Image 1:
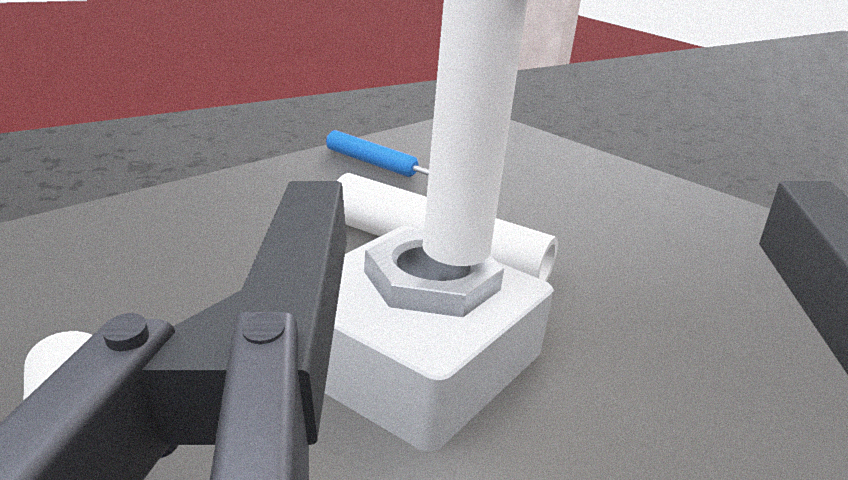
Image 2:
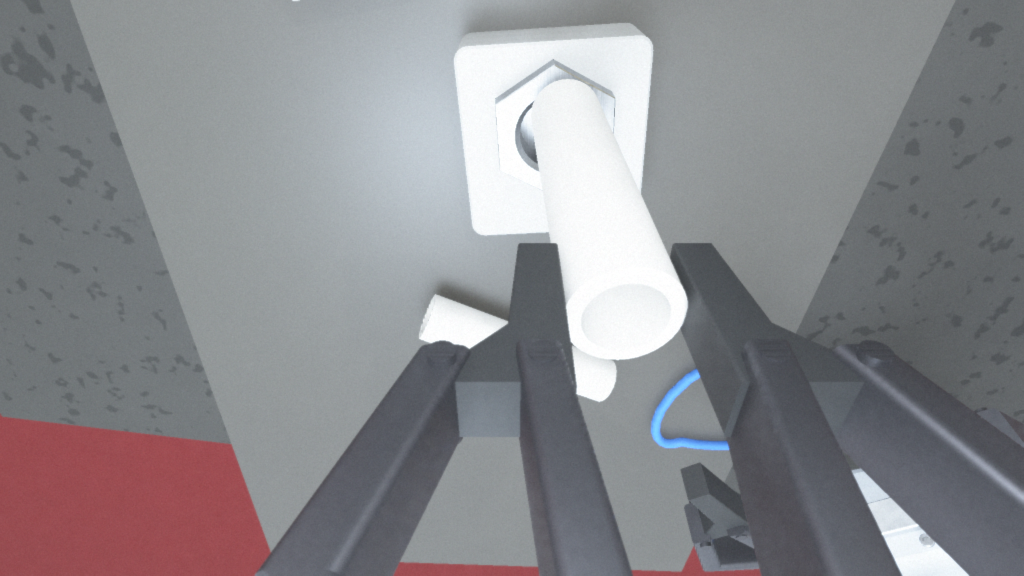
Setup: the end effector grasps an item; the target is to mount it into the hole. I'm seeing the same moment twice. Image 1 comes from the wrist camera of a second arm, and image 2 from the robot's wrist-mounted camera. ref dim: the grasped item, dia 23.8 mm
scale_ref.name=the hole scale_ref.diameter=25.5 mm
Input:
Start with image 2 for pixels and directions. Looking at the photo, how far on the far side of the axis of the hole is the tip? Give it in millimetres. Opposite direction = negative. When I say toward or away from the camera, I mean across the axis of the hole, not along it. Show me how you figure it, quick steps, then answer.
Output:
Image 2: tip at x=565, y=114, hole at x=555, y=136
Image 1: tip at x=456, y=247, hole at x=434, y=258
Let g be the gap along the axis, d the offset away from image 2's camera, and s the offset to the right in image 2
s ≈ 5.1 mm
In image 2 it looks -6.2 mm out along the axis: 0.33 g + 0.94 d - 0.04 s = -6.2
In image 1 it looks 5.0 mm out along the axis: 0.88 g - 0.45 d - 0.16 s = 5.0
Solving: g = 2.8 mm, d = -7.4 mm
Answer: -7.4
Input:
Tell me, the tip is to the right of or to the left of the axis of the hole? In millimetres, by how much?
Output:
5.1 mm right
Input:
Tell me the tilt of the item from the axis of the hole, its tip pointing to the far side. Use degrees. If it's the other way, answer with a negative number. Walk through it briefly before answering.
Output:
If it were straight, the item would be seen about 18° from end-on
It's seen about 22° from end-on
Its back end leans 22 - 18 = 4° to the far side, so its tip points to the near side
Answer: -4
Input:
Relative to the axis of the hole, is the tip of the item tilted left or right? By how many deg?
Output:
1 degree left
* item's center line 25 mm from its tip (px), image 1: x=464, y=182
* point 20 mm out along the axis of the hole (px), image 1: x=440, y=205
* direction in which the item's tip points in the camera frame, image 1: [-0.07, 0.85, 0.52]
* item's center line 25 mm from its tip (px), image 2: x=574, y=144
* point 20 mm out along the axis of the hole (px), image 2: x=559, y=156
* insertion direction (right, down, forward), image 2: [0.00, -0.57, 0.82]
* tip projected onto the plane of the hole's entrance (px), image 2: x=564, y=112
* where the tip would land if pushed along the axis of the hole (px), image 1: x=455, y=254
